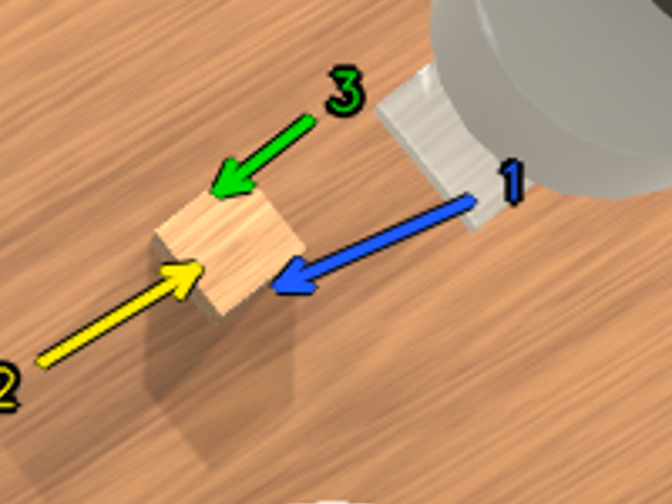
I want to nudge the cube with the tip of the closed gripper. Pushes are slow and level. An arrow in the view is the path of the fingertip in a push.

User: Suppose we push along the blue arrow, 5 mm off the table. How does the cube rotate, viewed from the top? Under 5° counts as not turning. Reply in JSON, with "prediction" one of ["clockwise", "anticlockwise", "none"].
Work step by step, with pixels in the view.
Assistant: The push goes from (469, 201) to (279, 286).
In the view, it goes mostly left.
The center of mass is at (226, 247).
The push's line passes below the center of mass.
Pushing left, below the center of mass, turns it clockwise.
Answer: {"prediction": "clockwise"}
